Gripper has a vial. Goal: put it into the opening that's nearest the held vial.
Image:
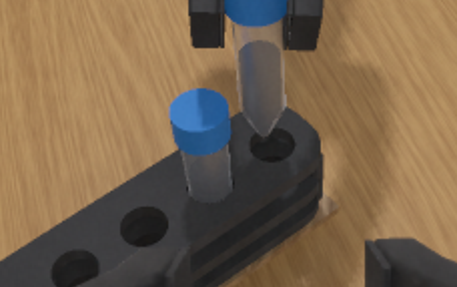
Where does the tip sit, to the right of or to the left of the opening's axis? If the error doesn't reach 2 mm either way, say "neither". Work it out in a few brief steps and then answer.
Tip at [264, 132], opening at [272, 144]
Gap along the axis ≈ 9.5 mm
Pushed straight in, it lands at [264, 148]
Its miss has a component of 7.4 px to the left
Scale that way ≈ 2.44 px/mm
Offset = 7.4 / 2.44 = 3.0 mm
=> left
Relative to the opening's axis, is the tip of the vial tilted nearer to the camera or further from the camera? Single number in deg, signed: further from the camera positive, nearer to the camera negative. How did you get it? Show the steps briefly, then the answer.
Tip at [264, 132]
50 mm back along its center line: [258, 37]
If it were straight, that would be at [258, 37]
The difference has a component of 0.0 px further from the camera
At about 1.85 px/mm, that's 0.0 / 1.85 = 0.0 mm
Its upper end leans asin(0.0 / 50) = 0° that way
=> 0
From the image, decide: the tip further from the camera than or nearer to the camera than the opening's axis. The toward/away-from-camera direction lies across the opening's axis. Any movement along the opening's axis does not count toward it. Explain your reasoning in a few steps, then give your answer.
Tip at [264, 132], opening at [272, 144]
Gap along the axis ≈ 9.5 mm
Pushed straight in, it lands at [264, 148]
Its miss has a component of 3.6 px nearer to the camera
Scale that way ≈ 1.84 px/mm
Offset = 3.6 / 1.84 = 2.0 mm
=> nearer
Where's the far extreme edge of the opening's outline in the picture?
[271, 127]
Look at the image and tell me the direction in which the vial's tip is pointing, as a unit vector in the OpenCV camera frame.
[0.07, 0.58, 0.81]
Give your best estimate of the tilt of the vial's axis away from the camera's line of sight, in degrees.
42°
